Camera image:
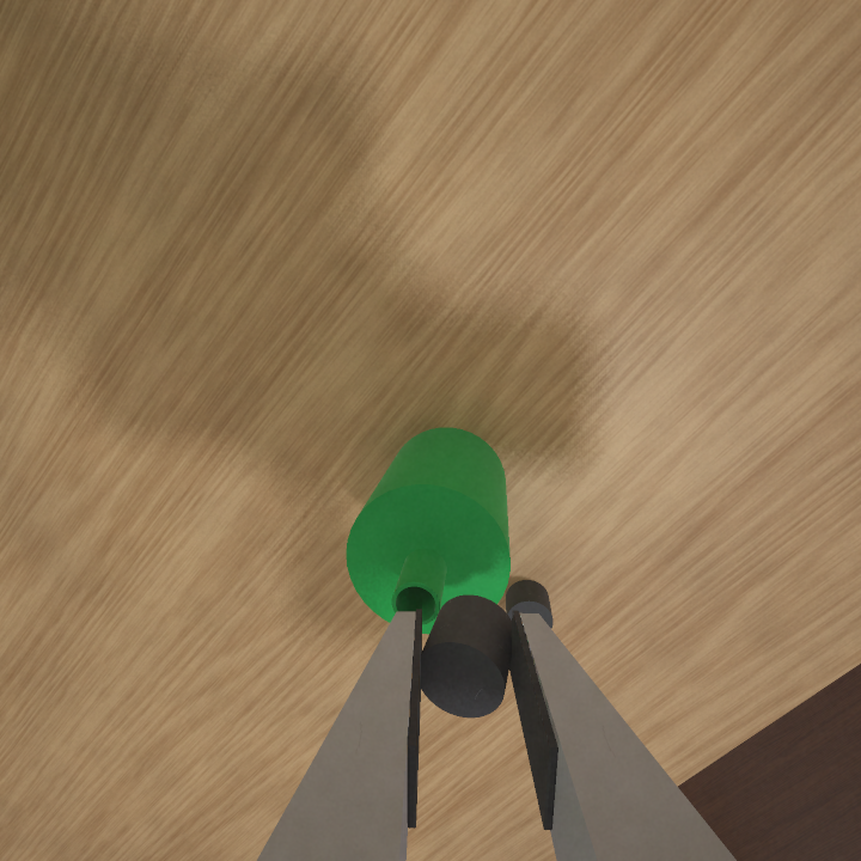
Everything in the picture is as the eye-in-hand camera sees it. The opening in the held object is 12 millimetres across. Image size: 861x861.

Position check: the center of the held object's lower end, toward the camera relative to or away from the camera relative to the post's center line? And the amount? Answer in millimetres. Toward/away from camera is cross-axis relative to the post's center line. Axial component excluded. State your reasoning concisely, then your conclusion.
Leading end at (475, 628), post at (415, 604)
Gap along the axis ≈ 7.0 mm
Pushed straight on, it lands at (476, 608)
Its miss has a component of 7.8 px toward the camera
Scale that way ≈ 4.02 px/mm
Offset = 7.8 / 4.02 = 1.9 mm
Answer: Toward, 1.9 mm
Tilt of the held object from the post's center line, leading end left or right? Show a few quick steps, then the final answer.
Leading end at (475, 628)
10 mm back along its center line: (464, 663)
If it were straight, that would be at (473, 662)
The difference has a component of 8.3 px left
At about 5.48 px/mm, that's 8.3 / 5.48 = 1.5 mm
Its rear end leans asin(1.5 / 10) = 9° that way, so its leading end points right
Answer: Right
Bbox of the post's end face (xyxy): [391, 582, 440, 626]
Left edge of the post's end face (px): (391, 599)
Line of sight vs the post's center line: 35°
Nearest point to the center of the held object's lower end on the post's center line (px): (410, 624)
